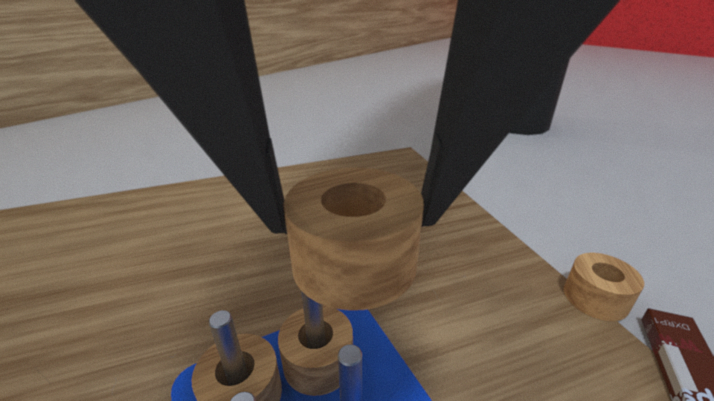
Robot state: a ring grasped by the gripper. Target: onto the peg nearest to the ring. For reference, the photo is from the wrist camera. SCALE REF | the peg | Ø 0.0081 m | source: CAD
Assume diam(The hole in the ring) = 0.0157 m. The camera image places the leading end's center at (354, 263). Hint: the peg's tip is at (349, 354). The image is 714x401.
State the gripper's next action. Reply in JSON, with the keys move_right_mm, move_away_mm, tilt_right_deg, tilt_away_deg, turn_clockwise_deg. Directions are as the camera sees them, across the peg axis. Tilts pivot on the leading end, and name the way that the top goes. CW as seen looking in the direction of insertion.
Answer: {"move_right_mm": -2.0, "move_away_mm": 1.0, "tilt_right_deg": 0, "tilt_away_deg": 0, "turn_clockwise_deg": 0}

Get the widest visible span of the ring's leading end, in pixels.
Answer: 124 px

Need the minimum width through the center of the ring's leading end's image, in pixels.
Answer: 84 px

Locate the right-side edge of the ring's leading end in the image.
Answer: (415, 261)

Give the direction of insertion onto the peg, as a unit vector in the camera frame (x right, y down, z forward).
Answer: [0.01, 0.85, 0.53]

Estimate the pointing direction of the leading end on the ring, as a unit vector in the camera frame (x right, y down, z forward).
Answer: [0.01, 0.85, 0.53]

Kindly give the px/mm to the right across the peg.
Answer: 3.0

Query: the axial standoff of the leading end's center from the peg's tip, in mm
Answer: 40.5 mm

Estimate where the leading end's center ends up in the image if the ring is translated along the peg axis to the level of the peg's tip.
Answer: (355, 356)
